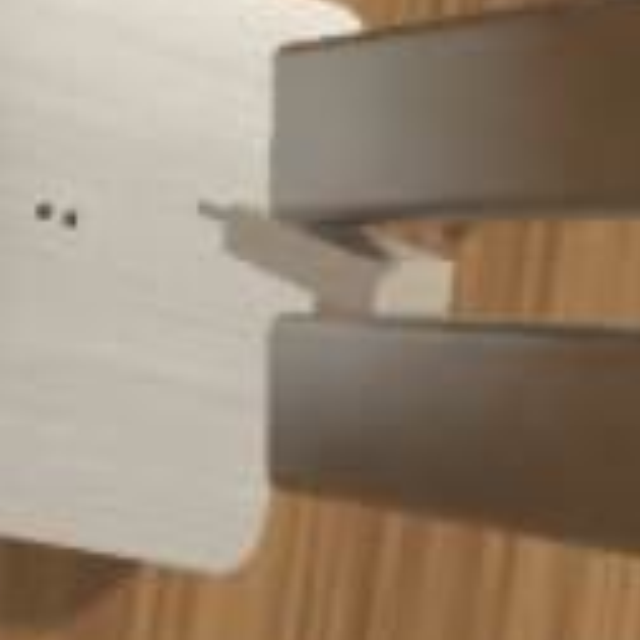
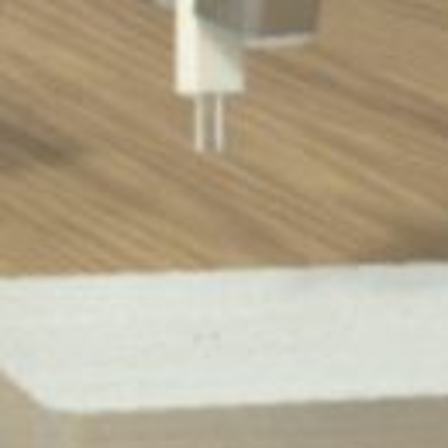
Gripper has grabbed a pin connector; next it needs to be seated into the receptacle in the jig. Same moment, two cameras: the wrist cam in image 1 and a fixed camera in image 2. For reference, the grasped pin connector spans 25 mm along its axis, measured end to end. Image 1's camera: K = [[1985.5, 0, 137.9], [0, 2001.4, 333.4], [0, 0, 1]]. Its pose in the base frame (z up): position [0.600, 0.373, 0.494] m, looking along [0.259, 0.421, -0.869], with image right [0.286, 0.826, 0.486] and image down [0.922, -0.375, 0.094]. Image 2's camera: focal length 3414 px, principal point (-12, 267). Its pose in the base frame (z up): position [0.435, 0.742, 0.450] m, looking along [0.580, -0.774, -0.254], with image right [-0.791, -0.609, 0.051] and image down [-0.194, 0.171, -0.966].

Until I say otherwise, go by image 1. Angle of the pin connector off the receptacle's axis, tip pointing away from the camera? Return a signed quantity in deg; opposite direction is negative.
1

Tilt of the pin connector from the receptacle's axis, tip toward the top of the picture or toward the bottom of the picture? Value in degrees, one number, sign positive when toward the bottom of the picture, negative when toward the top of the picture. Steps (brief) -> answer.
Tip at (217, 208)
20 mm back along its center line: (367, 272)
If it were straight, that would be at (379, 220)
The difference has a component of 52.9 px toward the bottom of the picture
At about 15.69 px/mm, that's 52.9 / 15.69 = 3.4 mm
Its back end leans asin(3.4 / 20) = 10° that way, so its tip points toward the top of the picture
So: -10

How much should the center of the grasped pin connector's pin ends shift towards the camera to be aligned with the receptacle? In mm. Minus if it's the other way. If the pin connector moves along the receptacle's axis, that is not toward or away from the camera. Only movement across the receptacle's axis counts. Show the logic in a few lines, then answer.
Image 1: tip at (217, 208), receptacle at (57, 215)
Image 2: tip at (210, 151), receptacle at (206, 336)
Let g be the gap along the axis, d the offset away from image 1's camera, and s the offset downward in image 1
s ≈ -1.6 mm
In image 1 it looks 11.6 mm out along the axis: 0.45 g + 0.89 d + 0.01 s = 11.6
In image 2 it looks 19.9 mm out along the axis: 0.96 g - 0.14 d + 0.23 s = 19.9
Solving: g = 21.4 mm, d = 2.2 mm
So: 2.2
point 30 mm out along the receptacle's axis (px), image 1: (254, 234)
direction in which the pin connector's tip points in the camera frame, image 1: [-0.45, -0.26, 0.86]
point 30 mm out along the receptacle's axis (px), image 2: (225, 68)
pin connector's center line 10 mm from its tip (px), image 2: (209, 58)
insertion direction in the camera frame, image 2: [-0.05, 0.97, 0.25]
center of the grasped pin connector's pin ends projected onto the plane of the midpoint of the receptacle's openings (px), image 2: (197, 342)
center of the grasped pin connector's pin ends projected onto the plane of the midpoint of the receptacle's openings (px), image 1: (82, 197)
